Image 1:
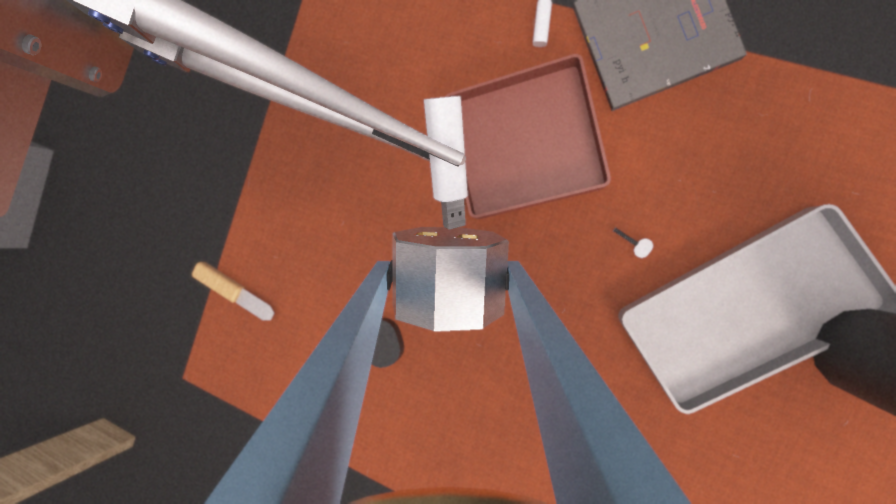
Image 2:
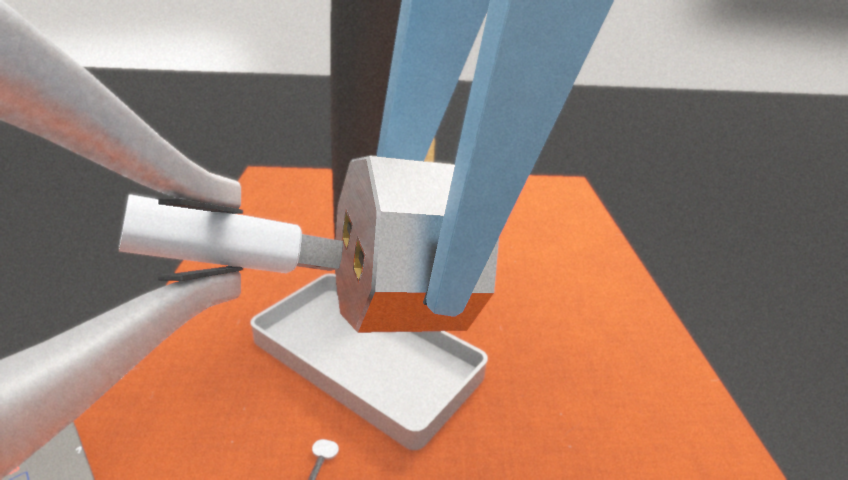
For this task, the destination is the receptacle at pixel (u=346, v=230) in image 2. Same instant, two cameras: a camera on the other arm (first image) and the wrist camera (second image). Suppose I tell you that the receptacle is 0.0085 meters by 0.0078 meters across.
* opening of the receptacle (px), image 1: (468, 236)
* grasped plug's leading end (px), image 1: (453, 225)
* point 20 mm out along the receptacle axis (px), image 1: (470, 186)
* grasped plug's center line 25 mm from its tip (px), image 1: (447, 165)
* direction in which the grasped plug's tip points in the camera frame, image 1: [0.09, 0.93, 0.37]
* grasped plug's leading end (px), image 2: (336, 256)
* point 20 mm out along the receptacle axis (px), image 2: (272, 226)
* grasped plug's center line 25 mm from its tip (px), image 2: (241, 241)
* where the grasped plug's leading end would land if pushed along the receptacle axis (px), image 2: (349, 257)
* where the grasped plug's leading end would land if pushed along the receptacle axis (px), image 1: (452, 233)

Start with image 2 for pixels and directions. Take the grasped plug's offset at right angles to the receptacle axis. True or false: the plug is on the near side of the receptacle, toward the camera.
True

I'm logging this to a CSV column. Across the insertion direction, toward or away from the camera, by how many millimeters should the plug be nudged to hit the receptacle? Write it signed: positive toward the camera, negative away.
-4

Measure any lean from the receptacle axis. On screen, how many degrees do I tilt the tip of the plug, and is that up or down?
7°, up

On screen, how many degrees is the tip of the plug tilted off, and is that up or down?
7°, down

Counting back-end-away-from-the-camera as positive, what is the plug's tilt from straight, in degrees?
-9 degrees

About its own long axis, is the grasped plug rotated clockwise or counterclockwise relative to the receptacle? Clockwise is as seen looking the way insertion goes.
counterclockwise

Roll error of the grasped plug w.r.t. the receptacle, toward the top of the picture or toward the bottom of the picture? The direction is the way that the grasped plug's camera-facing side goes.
up

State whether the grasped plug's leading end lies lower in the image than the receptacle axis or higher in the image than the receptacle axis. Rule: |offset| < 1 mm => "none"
lower

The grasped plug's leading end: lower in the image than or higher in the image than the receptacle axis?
lower
